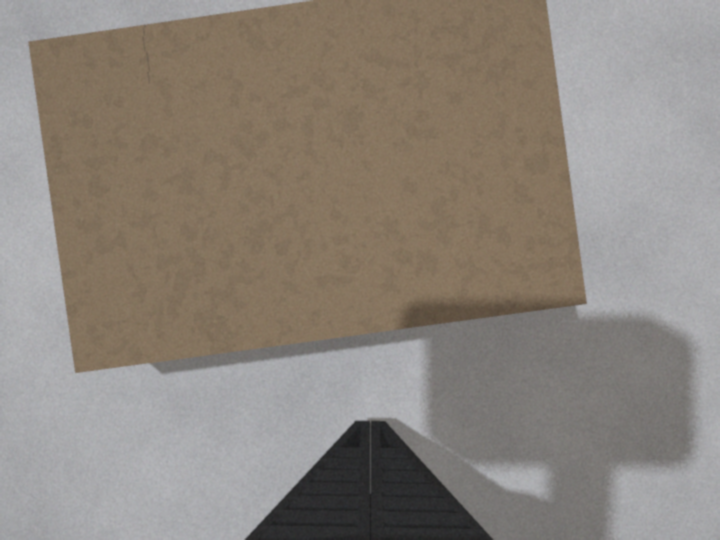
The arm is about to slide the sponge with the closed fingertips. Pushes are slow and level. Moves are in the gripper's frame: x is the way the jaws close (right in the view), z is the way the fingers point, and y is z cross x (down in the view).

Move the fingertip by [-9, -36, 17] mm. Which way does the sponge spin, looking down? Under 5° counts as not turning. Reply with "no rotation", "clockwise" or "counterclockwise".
no rotation
